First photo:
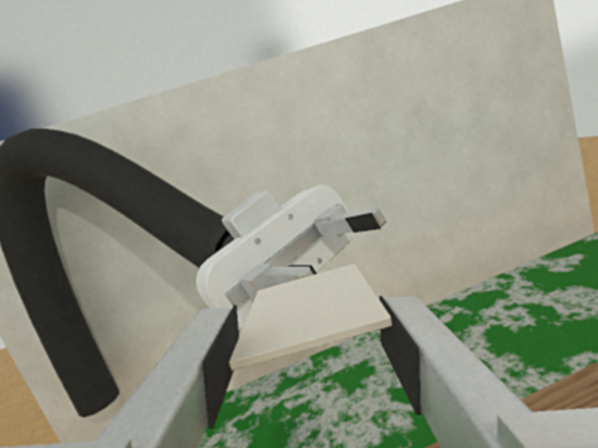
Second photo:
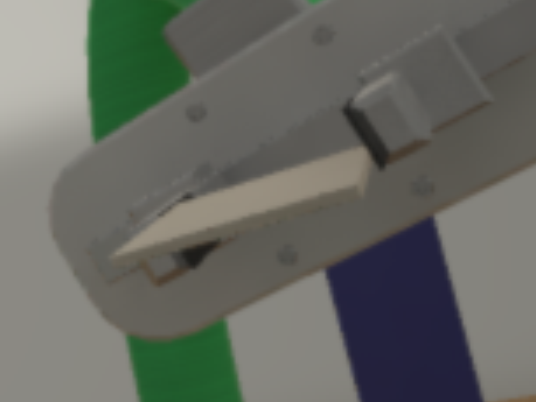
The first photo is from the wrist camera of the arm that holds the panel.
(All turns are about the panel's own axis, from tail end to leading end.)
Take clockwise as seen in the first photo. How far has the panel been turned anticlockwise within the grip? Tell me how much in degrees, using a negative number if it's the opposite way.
+12.6
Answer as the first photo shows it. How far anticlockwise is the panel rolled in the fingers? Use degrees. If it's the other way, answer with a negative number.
+12.6
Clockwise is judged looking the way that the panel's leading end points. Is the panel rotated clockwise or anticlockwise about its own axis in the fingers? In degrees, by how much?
anticlockwise, 12.6 deg
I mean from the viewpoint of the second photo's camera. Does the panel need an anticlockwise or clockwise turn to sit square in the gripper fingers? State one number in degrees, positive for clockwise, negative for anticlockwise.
-12.6
